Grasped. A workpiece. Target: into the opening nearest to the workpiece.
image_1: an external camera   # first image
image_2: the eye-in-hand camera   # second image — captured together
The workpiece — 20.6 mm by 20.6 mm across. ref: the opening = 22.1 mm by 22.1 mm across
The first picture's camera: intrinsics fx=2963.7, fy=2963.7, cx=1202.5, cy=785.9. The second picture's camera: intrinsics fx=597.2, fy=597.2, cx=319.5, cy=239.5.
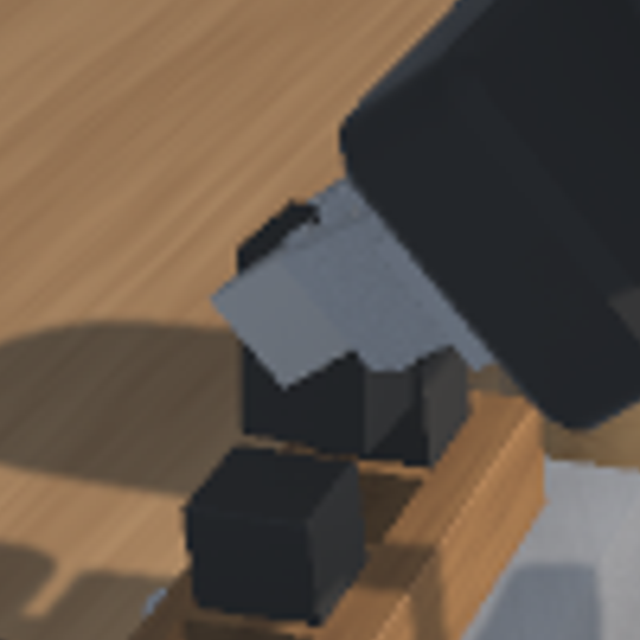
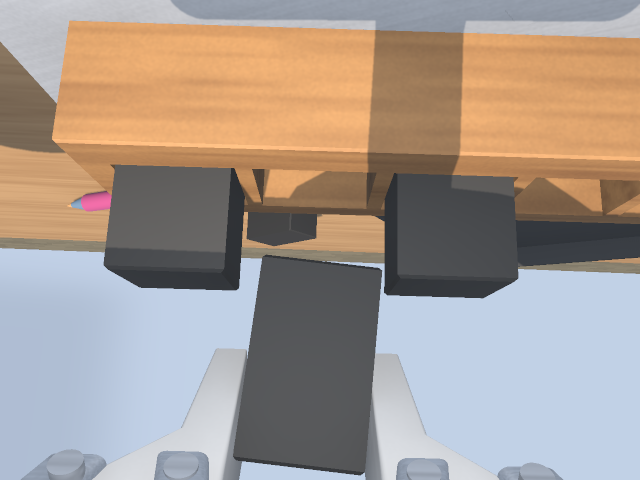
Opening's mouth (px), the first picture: (340, 502)
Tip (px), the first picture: (327, 422)
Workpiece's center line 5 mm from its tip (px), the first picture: (327, 394)
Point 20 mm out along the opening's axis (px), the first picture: (328, 398)
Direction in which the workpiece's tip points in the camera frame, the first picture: [-0.15, 0.83, 0.53]
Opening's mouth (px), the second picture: (314, 190)
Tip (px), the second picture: (320, 274)
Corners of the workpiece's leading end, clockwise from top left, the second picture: (266, 254), (378, 267), (367, 291), (272, 280)
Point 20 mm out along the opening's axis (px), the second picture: (310, 292)
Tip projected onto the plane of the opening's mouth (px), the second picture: (323, 190)
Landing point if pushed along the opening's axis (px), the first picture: (337, 507)
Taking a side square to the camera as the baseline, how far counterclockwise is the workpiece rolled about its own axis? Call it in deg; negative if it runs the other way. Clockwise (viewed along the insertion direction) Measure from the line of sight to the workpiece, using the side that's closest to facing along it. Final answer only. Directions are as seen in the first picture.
-23
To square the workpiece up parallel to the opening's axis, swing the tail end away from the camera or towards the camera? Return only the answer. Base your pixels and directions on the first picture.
Towards
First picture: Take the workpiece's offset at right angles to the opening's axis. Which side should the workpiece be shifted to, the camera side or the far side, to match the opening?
The far side, 2 mm.
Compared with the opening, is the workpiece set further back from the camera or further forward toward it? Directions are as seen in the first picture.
Further forward
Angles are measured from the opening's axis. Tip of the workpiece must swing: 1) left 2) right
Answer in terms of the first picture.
2
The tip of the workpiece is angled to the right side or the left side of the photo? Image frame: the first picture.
It is angled to the left side.
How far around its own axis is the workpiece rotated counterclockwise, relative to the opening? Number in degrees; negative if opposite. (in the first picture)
-1
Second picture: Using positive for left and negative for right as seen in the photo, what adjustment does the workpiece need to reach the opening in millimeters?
+2 mm
